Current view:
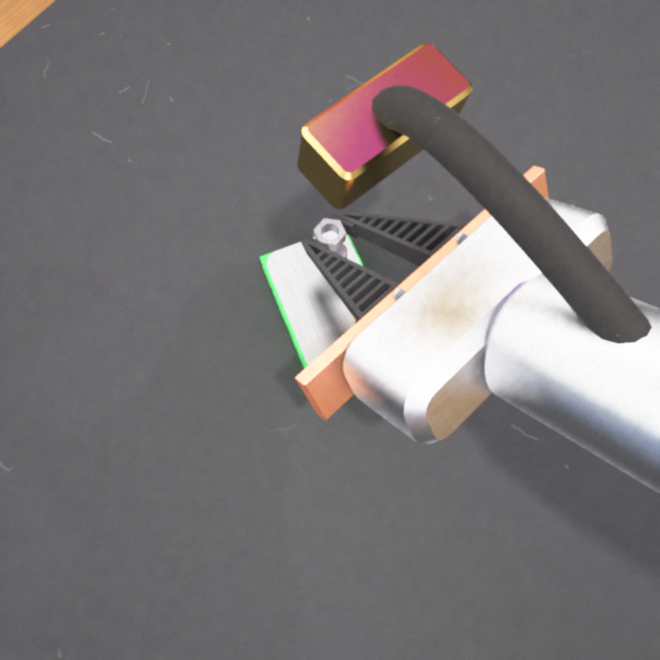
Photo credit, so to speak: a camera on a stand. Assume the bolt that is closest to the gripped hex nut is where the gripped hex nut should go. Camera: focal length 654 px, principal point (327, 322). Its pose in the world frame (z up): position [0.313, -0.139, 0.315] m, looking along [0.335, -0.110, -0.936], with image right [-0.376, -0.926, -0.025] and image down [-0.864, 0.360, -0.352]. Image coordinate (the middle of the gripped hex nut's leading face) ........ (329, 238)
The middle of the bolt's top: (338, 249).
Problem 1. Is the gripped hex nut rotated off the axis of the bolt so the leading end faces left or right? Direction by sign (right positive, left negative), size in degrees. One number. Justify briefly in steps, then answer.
Leading end at (329, 238)
10 mm back along its center line: (330, 227)
If it were straight, that would be at (329, 228)
The difference has a component of 0.6 px right
At about 2.22 px/mm, that's 0.6 / 2.22 = 0.3 mm
Its tail end leans asin(0.3 / 10) = 2° that way, so its leading end points left
=> -2
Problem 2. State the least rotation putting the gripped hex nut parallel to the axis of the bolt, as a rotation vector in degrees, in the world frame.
[-2, -1, 0]
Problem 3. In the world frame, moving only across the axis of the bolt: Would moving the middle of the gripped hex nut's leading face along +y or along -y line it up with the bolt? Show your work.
Move right ≈ 4.0 mm, along [-0.35, -0.94, 0.00]
Move to the far side ≈ -4.8 mm, along [0.94, -0.35, 0.00]
y: 4.0 × -0.94 + -4.8 × -0.35 = -2.1 mm
=> -y
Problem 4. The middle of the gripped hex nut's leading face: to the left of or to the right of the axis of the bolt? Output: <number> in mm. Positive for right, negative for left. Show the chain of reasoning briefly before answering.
Leading end at (329, 238), bolt at (338, 249)
Gap along the axis ≈ 2.1 mm
Pushed straight on, it lands at (330, 240)
Its miss has a component of 8.6 px left
Scale that way ≈ 2.14 px/mm
Offset = 8.6 / 2.14 = 4.0 mm
=> -4.0
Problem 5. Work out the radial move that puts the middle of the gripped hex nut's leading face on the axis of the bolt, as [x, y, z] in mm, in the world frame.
[-6.0, -2.0, 0.0]
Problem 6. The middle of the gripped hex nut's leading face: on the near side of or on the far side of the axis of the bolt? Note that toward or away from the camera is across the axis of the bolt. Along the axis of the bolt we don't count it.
far side
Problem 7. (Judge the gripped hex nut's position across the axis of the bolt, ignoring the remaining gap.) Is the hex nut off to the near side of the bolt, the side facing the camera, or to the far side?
far
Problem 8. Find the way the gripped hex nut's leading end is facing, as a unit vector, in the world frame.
[-0.02, 0.04, -1.00]
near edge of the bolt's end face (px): (339, 257)
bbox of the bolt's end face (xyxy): [330, 242, 347, 257]
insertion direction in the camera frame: [0.03, 0.35, 0.94]
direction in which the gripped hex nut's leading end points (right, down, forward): [0.00, 0.38, 0.92]
